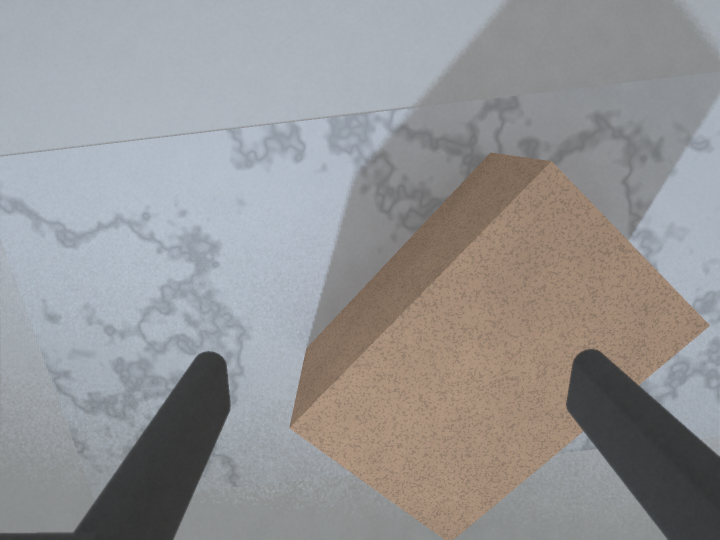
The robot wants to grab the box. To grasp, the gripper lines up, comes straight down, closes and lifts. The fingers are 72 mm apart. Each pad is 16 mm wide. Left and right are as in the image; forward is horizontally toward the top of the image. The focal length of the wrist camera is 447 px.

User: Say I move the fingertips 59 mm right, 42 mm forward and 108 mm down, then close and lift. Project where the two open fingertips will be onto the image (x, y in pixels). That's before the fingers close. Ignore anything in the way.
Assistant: (430, 153) and (600, 153)

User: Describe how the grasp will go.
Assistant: It slips out as the fingers close.
